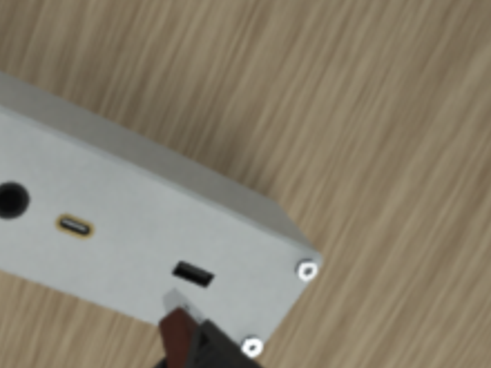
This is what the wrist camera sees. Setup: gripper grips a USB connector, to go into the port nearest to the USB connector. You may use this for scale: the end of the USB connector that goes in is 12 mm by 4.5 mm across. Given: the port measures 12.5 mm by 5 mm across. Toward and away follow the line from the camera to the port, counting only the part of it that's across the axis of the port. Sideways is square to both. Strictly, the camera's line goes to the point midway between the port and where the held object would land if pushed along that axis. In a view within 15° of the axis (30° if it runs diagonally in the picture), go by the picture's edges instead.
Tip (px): (182, 305)
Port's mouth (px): (193, 274)
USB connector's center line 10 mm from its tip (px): (189, 329)
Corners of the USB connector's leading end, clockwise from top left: (161, 296), (175, 286), (204, 314), (190, 324)
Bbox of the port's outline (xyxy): [170, 259, 216, 288]
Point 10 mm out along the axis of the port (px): (204, 293)
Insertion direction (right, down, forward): [-0.29, -0.61, 0.73]
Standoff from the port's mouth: 20.1 mm
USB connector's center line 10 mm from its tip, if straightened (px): (194, 328)
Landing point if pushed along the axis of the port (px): (162, 265)
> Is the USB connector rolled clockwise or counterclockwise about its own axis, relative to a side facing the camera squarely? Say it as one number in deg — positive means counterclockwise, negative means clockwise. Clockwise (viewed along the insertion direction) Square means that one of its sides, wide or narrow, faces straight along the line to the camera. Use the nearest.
25.8
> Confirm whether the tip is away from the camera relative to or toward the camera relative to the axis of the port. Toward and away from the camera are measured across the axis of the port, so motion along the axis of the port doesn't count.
Toward
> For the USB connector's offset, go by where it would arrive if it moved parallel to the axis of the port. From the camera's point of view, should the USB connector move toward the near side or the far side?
Toward the far side.
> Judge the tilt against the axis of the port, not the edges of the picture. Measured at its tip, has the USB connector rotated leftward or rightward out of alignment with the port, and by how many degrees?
Rightward, 6.7°
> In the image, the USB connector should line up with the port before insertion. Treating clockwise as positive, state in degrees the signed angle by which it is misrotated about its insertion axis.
+18.9°
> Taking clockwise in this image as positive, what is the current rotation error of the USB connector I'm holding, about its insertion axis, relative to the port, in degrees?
+18.9°
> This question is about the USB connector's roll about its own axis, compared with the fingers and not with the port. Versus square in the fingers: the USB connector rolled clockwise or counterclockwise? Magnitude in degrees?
Clockwise, 3.0°
